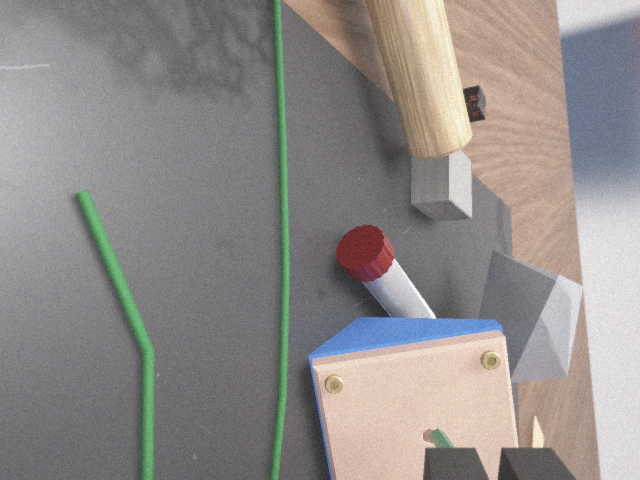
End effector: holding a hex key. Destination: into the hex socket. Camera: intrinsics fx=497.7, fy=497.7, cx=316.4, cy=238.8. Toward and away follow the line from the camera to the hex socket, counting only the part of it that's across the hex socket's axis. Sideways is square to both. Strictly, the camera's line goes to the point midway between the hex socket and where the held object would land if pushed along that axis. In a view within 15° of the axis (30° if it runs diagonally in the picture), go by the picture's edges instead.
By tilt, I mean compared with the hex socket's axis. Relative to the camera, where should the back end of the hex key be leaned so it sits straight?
Away from the camera
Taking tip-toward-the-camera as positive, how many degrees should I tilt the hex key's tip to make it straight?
15 degrees
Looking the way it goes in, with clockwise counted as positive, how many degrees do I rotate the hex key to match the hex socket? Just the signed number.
-10
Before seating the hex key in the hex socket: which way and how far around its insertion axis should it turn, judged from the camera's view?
counterclockwise 10°
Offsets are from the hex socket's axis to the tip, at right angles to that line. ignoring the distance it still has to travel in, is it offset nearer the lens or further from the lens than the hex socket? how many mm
nearer the lens, 5.3 mm
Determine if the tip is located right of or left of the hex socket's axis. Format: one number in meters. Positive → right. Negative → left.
0.0020
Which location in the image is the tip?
(437,435)
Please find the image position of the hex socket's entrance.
(429,436)
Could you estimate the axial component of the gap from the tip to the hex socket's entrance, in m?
0.0092
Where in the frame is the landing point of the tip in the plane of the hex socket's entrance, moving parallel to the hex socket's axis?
(430,418)
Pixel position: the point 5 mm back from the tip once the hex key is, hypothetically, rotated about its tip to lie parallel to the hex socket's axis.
(441,445)
